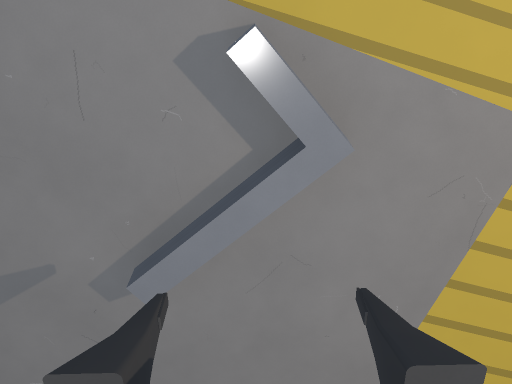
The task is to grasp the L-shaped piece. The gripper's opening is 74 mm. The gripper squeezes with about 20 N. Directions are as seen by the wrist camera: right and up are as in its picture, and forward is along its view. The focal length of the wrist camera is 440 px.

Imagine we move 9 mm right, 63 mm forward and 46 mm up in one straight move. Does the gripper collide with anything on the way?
No

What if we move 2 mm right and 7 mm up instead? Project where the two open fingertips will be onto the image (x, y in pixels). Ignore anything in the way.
(173, 281) and (361, 276)

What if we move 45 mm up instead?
(168, 184) and (355, 179)

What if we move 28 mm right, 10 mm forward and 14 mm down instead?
(239, 326) and (417, 322)

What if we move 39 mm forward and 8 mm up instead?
(184, 262) and (337, 258)

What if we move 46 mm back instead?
(136, 335) and (391, 329)

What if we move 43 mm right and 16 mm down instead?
(276, 337) and (464, 332)

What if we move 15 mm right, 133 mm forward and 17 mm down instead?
(227, 276) and (333, 273)
